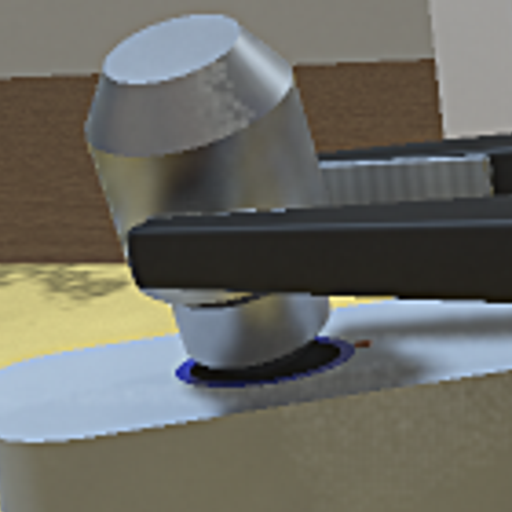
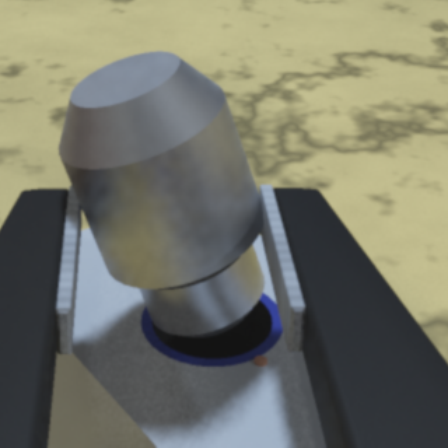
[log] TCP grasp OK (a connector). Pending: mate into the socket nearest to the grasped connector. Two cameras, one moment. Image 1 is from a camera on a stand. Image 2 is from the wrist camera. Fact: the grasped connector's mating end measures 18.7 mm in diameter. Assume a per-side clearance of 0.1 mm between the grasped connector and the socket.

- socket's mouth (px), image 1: (265, 361)
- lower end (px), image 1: (263, 344)
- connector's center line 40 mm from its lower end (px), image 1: (174, 56)
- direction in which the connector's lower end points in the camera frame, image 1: [0.29, 0.80, 0.53]
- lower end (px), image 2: (212, 309)
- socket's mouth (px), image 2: (212, 320)
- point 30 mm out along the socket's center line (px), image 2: (211, 148)
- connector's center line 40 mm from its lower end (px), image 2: (127, 85)
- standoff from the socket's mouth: 2.1 mm
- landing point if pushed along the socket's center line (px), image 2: (212, 320)
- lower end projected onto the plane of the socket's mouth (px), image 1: (265, 361)
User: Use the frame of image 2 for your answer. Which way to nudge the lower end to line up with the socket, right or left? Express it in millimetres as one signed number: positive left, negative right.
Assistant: +0.1
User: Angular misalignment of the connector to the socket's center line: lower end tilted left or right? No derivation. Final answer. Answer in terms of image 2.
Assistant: right
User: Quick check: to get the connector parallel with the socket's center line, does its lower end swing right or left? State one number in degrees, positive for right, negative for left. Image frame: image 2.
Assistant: -17
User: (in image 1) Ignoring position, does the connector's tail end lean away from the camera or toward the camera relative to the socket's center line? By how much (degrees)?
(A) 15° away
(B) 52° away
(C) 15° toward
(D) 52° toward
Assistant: C
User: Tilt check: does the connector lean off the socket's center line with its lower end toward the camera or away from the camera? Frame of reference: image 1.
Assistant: away
